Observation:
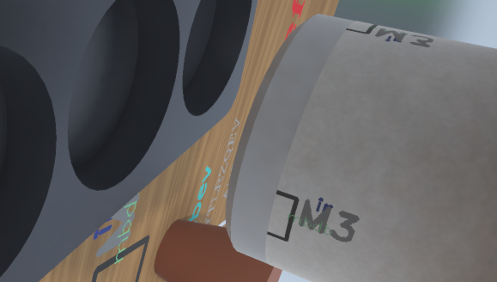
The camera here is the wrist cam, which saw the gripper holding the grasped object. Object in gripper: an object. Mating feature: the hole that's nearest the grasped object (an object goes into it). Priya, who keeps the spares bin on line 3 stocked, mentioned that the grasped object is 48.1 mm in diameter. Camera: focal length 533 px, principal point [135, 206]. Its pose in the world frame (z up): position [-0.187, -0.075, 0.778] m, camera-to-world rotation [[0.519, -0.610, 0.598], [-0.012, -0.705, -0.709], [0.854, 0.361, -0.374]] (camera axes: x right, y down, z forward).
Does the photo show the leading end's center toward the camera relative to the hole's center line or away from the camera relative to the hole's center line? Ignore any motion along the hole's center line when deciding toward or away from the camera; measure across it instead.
toward

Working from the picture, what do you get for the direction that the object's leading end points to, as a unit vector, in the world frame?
[0.01, -0.04, -1.00]

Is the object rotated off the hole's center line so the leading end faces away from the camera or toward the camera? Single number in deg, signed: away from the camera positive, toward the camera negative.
2

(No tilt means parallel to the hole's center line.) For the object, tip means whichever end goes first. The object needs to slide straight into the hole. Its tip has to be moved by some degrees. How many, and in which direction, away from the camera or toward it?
2 degrees, toward the camera.

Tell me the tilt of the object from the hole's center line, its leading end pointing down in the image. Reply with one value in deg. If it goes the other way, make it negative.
1

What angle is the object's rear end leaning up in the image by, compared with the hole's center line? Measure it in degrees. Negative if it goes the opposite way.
1

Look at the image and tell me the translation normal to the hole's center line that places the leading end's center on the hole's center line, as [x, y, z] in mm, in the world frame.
[4.9, -4.6, 0.0]
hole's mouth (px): [130, 92]
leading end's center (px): [273, 136]
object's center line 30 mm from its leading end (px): [433, 185]
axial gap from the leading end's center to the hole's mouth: 37 mm
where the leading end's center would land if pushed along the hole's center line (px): [118, 86]
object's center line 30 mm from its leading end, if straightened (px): [431, 188]
